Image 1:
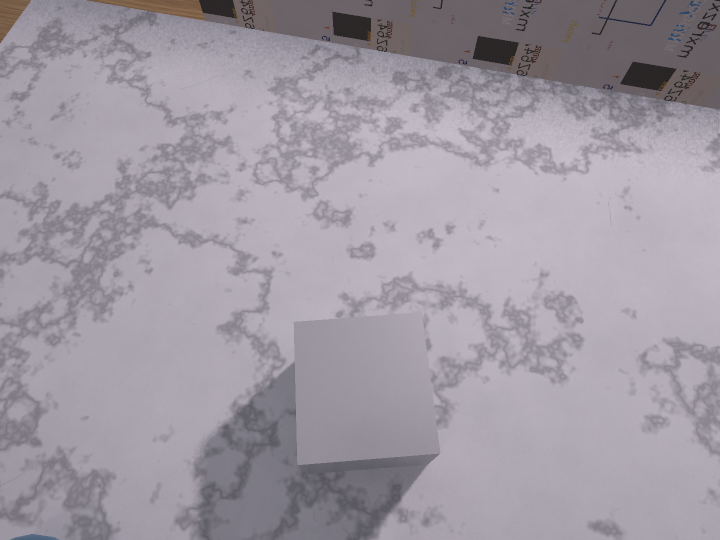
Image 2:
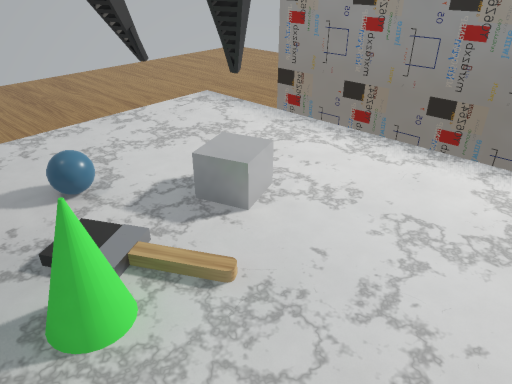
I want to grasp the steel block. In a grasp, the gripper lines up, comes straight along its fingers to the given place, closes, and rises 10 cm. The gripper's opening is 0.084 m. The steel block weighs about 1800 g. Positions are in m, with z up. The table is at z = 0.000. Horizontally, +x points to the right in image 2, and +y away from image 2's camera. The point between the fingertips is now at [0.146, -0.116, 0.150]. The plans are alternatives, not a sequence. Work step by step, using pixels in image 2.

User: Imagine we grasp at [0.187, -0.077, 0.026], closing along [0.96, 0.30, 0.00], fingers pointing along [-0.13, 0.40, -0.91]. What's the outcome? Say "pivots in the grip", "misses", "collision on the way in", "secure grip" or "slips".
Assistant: Open fingertips: [201, 185] and [278, 174]
Their height above the table: 0.026 m
Way in: clear.
The fingers overlap it by 0.032 m from their tips.
They meet a corner or a slope.
That's too steep for friction to hold.
Answer: slips

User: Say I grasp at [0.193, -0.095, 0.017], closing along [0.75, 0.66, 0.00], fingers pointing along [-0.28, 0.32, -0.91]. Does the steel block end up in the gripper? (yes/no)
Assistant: Open fingertips: [213, 209] and [277, 183]
Their height above the table: 0.017 m
Way in: clear.
The fingers overlap it by 0.008 m from their tips.
They meet a corner or a slope.
That's too steep for friction to hold.
Answer: no
